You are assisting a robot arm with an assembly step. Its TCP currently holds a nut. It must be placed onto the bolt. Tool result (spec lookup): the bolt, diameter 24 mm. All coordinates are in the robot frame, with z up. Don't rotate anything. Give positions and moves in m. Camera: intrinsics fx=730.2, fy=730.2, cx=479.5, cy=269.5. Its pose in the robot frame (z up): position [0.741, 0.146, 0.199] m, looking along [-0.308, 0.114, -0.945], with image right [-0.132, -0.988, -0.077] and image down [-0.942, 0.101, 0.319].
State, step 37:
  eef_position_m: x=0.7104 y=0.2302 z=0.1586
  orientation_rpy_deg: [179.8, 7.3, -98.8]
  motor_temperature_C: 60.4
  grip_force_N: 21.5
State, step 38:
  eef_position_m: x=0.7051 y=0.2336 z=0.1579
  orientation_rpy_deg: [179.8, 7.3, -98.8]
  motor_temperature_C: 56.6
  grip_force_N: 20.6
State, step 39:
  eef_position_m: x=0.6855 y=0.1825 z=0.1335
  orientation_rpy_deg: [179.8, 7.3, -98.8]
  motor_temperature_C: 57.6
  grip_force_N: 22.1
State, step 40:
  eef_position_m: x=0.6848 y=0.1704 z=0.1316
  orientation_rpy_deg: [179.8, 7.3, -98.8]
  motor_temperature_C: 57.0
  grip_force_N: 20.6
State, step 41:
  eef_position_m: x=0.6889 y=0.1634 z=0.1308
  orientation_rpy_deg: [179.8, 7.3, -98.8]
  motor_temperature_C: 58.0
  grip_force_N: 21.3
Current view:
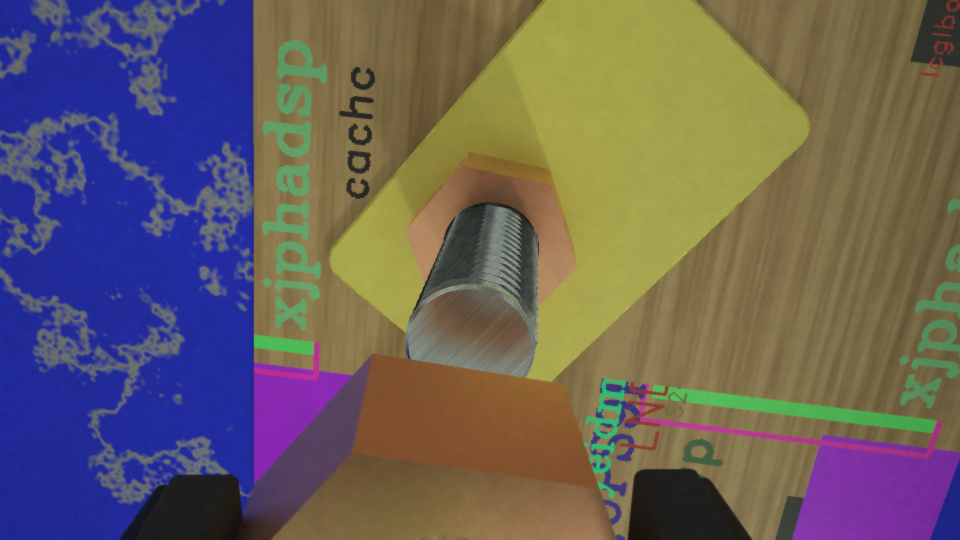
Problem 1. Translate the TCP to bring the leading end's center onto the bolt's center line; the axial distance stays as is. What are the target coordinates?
x=0.6911 y=0.1631 z=0.1308
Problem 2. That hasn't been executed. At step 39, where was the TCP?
x=0.6855 y=0.1825 z=0.1335
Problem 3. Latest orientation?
[179.8, 7.3, -98.8]
